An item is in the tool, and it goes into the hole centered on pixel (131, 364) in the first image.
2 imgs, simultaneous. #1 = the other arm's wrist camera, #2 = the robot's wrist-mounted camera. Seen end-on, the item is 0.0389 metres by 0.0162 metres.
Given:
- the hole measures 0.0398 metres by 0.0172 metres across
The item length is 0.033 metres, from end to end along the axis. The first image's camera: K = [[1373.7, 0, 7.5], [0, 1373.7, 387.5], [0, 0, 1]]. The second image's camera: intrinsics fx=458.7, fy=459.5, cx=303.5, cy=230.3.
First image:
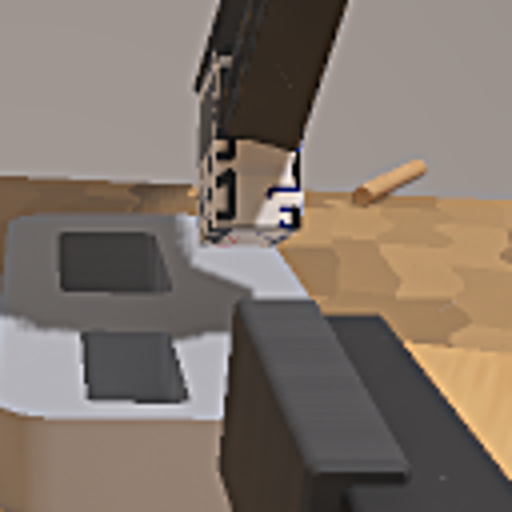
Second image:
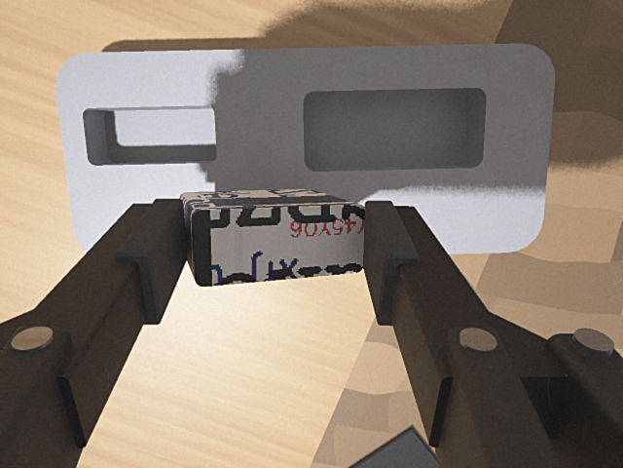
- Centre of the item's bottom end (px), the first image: (246, 237)
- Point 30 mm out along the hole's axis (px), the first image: (137, 197)
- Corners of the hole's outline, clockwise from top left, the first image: (79, 330), (170, 331), (191, 403), (86, 402)
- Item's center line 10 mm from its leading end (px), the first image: (247, 186)
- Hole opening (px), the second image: (150, 135)
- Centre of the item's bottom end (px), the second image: (250, 219)
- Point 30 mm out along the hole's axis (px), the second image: (111, 135)
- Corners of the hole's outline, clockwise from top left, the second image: (81, 108), (213, 105), (217, 162), (88, 165)
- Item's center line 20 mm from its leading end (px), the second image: (269, 232)
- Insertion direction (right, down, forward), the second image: [-0.01, -0.20, 0.98]
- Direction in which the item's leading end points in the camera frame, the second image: [-0.33, -0.19, 0.92]
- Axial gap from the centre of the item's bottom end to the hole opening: 15.7 mm
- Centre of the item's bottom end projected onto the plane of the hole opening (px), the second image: (255, 210)
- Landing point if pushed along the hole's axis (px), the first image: (241, 315)
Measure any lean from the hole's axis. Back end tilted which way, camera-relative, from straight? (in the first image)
Away from the camera.
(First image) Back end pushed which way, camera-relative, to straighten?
Toward the camera.
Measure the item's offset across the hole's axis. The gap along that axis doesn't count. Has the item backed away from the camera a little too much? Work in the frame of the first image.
Yes
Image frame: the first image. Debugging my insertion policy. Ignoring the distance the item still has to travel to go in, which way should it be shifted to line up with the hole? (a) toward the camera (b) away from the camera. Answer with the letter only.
a
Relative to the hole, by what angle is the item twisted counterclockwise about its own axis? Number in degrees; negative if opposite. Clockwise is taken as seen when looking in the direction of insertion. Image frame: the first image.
-2.1
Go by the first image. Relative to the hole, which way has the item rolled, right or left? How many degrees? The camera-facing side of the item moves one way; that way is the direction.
2.1 degrees left
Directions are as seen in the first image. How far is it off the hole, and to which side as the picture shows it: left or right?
20.0 mm to the right
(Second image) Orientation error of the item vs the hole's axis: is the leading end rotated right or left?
Left
